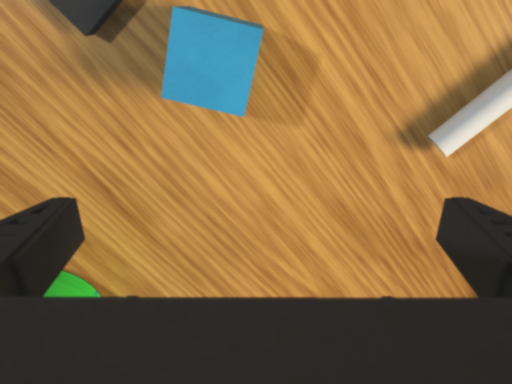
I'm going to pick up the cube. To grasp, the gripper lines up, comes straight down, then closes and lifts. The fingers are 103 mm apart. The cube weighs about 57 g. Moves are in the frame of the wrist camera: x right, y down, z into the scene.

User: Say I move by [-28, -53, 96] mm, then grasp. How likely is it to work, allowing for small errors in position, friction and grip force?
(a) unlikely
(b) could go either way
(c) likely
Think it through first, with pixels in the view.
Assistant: Open fingertips: [109, 107] and [302, 106]
Their height above the table: 17 mm
Way in: clear.
The fingers overlap it by 23 mm from their tips.
They meet a corner or a slope.
That's too steep for friction to hold.
Answer: a
